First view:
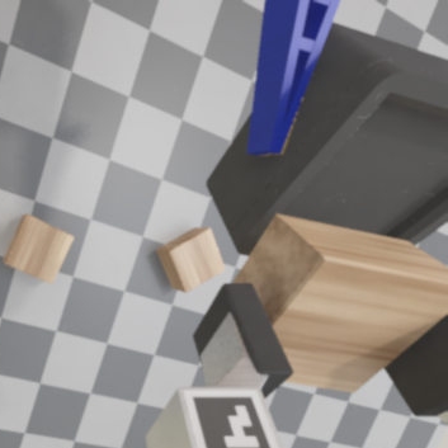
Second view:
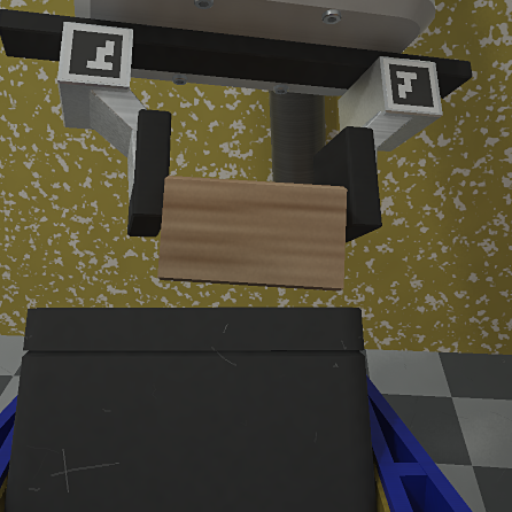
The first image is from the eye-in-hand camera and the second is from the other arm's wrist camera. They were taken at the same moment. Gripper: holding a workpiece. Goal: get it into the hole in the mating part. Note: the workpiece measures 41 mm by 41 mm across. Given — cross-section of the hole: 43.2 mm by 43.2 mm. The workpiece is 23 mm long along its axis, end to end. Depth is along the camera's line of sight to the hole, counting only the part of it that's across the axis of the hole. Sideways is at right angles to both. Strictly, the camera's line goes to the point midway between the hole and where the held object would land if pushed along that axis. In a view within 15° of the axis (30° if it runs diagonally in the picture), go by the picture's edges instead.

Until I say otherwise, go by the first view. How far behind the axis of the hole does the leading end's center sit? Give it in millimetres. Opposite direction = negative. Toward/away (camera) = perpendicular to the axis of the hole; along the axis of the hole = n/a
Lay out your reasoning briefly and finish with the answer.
The first view: leading end at [296, 285], hole at [378, 199]
The second view: leading end at [246, 276], hole at [202, 317]
Let g be the gap along the axis, d the offset away from the first view's camera, and s the offset to the right in the first view
s ≈ -27.8 mm
In the first view it looks 9.3 mm out along the axis: 0.79 g + 0.6 d + 0.07 s = 9.3
In the second view it looks 11.1 mm across the axis (right is positive): -0.86 d - 0.52 s = 11.1
Solving: g = 11.3 mm, d = 3.9 mm
So: +3.9
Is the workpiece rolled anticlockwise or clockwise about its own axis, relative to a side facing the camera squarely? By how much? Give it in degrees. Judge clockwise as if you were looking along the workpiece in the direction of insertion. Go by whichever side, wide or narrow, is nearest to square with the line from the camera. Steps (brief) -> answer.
Across its leading end, its midline runs from [260, 330] to [340, 228]
Square to the camera, that would run from [238, 321] to [364, 243]
So it's rolled about 29° anticlockwise
So: 29 degrees anticlockwise
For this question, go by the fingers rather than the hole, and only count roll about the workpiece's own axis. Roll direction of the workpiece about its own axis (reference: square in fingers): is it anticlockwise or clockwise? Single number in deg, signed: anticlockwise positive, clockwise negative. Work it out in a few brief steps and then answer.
Across its leading end, its midline runs from [260, 330] to [340, 228]
Square in the fingers, that would run from [271, 331] to [326, 227]
So it's rolled about 11° clockwise
So: -11
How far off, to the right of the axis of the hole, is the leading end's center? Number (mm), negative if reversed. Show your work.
Leading end at [296, 285], hole at [378, 199]
Gap along the axis ≈ 11.4 mm
Pushed straight in, it lands at [281, 259]
Its miss has a component of 113.9 px to the left
Scale that way ≈ 4.1 px/mm
Offset = 113.9 / 4.1 = 27.8 mm
So: -27.8
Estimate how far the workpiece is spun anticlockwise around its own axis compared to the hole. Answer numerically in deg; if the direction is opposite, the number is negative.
+2
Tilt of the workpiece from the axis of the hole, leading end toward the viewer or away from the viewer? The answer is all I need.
Away
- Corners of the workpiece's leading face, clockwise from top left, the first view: [275, 215], [401, 241], [312, 339], [207, 321]
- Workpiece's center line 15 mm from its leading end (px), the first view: [324, 316]
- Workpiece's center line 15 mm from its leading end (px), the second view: [250, 217]
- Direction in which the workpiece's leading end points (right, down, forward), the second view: [-0.06, 0.99, -0.13]
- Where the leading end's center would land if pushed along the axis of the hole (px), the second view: [247, 323]
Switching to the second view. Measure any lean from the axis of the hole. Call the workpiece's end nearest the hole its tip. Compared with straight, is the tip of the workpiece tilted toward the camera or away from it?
The tip is tilted 13° away from the camera.
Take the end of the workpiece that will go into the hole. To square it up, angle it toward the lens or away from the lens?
Toward the lens
